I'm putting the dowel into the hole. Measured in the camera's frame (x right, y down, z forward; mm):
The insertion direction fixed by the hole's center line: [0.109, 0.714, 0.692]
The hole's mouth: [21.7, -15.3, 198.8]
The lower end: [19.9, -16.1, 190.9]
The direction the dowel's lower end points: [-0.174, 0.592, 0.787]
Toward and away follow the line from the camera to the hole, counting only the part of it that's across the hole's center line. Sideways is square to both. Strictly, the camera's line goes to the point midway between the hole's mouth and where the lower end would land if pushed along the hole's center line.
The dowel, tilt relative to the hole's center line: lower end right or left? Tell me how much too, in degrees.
16.6° left
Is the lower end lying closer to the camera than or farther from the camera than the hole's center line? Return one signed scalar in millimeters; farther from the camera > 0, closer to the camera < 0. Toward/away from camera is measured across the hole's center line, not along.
-5
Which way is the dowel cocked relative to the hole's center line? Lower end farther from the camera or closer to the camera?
Farther
